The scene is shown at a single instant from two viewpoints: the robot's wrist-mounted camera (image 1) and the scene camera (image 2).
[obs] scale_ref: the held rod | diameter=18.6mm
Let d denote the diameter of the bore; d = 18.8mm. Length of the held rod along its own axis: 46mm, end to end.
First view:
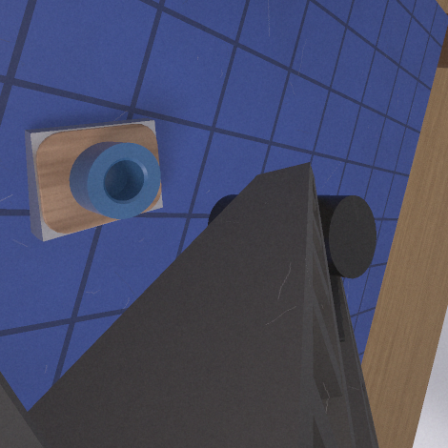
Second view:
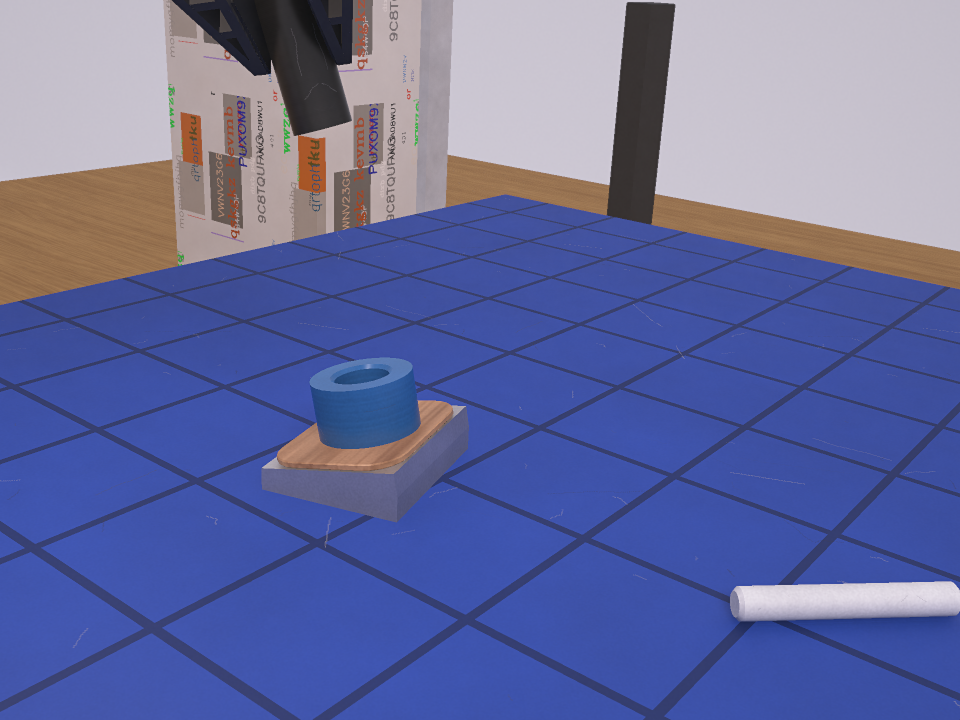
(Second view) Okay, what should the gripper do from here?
Swing the held rod's rear end 7 degrees right, pivoting on its tip. Shift the held rod 0.7 mm left and 8.5 mm away from the camera. Then slide it straight in.
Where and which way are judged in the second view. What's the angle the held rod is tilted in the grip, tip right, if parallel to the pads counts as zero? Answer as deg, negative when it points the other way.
7
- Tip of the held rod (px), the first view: (232, 224)
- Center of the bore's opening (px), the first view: (126, 180)
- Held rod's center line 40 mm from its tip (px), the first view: (334, 234)
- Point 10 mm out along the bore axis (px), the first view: (137, 182)
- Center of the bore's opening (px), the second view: (361, 373)
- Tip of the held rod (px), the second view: (323, 128)
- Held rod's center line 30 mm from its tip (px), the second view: (294, 28)
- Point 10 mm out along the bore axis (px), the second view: (356, 345)
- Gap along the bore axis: 82.2 mm
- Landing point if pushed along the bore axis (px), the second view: (364, 380)
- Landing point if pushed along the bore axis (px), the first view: (112, 194)
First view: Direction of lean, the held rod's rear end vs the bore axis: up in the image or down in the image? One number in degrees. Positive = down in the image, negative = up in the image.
-5
